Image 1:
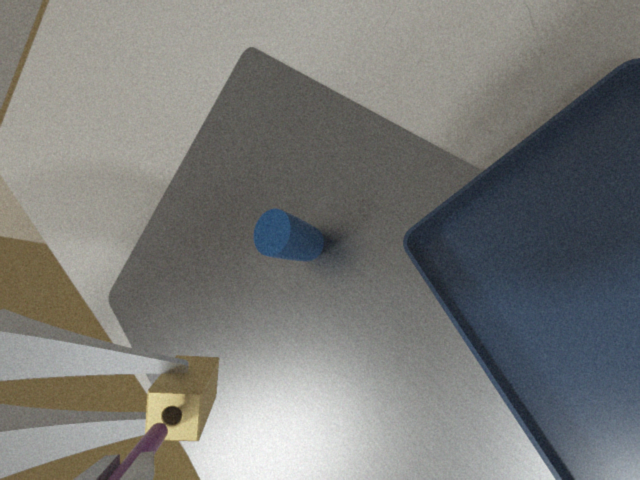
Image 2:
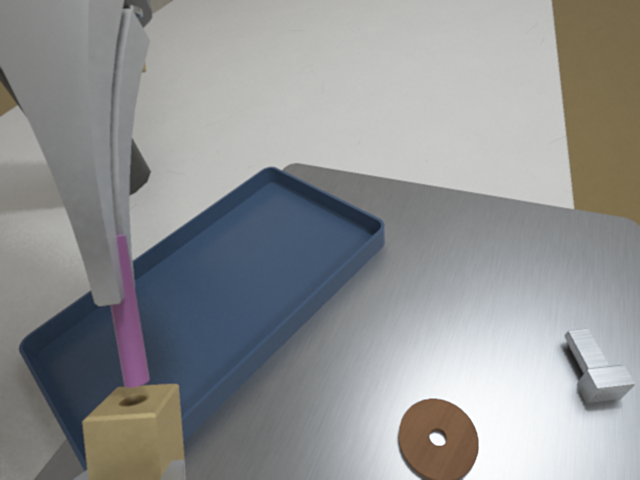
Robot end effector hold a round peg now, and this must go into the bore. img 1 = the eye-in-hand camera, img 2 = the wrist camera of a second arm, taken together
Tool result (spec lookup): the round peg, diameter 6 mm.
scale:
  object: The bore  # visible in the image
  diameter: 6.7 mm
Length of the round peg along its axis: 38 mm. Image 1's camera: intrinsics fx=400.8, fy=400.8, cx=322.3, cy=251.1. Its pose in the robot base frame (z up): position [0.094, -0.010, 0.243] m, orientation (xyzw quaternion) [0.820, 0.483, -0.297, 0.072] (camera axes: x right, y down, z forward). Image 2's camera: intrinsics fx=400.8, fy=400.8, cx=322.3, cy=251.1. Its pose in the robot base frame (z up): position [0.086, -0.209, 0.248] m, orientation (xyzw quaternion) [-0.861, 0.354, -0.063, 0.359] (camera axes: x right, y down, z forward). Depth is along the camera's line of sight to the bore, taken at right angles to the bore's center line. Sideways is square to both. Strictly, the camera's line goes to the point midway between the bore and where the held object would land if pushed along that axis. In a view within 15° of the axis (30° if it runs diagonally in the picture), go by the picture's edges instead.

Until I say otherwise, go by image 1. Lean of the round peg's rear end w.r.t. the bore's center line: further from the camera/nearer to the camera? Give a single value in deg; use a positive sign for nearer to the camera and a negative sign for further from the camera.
2
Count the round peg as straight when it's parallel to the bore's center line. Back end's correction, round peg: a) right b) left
a
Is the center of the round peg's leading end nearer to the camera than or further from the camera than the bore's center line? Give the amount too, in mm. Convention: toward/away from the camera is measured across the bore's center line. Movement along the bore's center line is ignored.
Further, 3 mm
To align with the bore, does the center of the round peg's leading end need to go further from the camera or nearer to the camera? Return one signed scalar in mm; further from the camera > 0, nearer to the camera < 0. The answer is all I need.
-3
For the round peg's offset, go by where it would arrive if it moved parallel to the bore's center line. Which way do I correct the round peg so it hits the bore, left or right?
right
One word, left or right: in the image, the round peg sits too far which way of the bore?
left
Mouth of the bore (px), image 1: (172, 416)
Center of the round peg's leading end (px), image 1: (158, 431)
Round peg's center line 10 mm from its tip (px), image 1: (147, 446)
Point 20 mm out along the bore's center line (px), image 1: (153, 447)
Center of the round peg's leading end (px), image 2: (137, 382)
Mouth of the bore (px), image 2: (132, 399)
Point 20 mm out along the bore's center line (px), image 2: (126, 326)
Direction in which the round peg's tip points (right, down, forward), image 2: [0.09, 0.99, 0.14]
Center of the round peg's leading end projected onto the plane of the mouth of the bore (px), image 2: (139, 403)
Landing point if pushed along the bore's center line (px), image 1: (164, 423)
